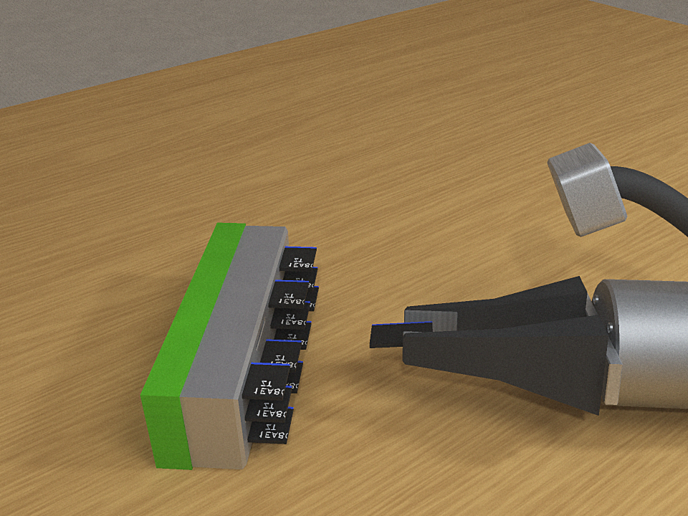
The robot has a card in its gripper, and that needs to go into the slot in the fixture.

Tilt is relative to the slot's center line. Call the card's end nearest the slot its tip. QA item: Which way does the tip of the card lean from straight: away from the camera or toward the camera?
The tip leans 2° away from the camera.
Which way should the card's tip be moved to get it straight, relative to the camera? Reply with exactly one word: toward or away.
toward
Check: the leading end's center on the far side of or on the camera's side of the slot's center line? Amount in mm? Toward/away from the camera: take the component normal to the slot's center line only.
Hard to tell from this view: probably between 9.0 mm to the camera's side and 2.0 mm to the far side. A closer look or another angle would help.
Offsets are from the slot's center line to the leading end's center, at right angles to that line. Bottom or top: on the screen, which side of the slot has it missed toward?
top
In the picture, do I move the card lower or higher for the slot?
Move it lower in the picture.
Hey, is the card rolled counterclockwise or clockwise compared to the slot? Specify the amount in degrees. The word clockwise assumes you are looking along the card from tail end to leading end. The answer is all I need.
12° clockwise
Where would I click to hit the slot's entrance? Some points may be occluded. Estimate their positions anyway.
(260, 333)
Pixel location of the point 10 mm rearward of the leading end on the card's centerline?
(390, 335)
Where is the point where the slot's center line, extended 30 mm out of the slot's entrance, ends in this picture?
(317, 335)
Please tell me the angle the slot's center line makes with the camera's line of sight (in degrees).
79
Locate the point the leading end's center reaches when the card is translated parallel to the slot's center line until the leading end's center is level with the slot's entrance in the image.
(260, 331)
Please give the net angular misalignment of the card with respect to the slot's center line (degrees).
5
